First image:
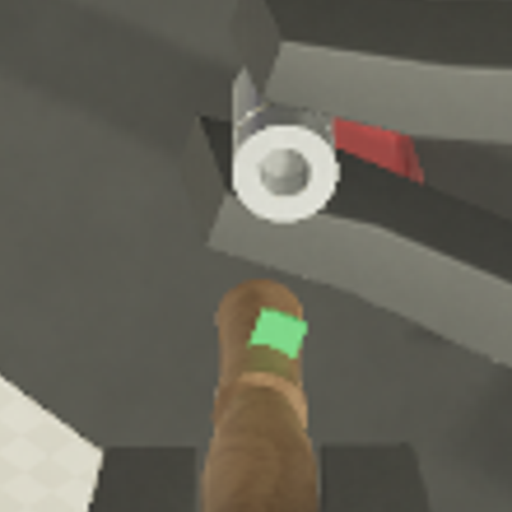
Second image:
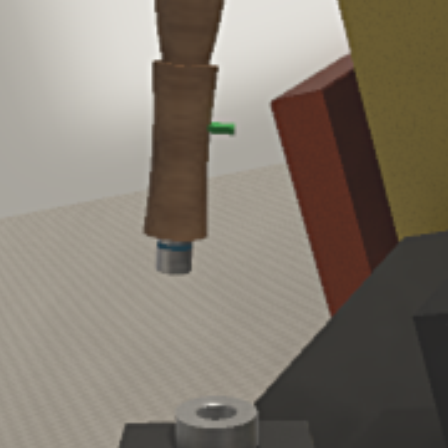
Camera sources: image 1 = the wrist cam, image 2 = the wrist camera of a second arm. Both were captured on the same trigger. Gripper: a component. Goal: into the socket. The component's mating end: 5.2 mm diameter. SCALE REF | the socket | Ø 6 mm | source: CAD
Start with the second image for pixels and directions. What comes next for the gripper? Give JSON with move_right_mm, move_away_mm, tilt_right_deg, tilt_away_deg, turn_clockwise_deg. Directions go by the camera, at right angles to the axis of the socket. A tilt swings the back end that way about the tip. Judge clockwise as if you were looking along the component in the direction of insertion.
{"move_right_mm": 5.9, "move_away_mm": -1.3, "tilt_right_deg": -5, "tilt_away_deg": -2, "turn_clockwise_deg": 0}
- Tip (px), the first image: (260, 299)
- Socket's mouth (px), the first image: (284, 173)
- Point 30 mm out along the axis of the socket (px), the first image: (290, 293)
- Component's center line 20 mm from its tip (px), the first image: (260, 377)
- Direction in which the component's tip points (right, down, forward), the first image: [-0.03, -0.38, 0.92]
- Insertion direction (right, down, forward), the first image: [-0.03, -0.46, 0.89]
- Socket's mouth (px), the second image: (216, 411)
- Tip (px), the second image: (173, 270)
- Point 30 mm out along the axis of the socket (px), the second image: (213, 214)
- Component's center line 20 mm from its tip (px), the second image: (181, 130)
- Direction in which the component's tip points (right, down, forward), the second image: [-0.08, 0.95, 0.30]
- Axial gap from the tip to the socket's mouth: 21 mm
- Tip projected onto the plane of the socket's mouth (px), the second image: (176, 408)
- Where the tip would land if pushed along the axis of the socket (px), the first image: (258, 214)
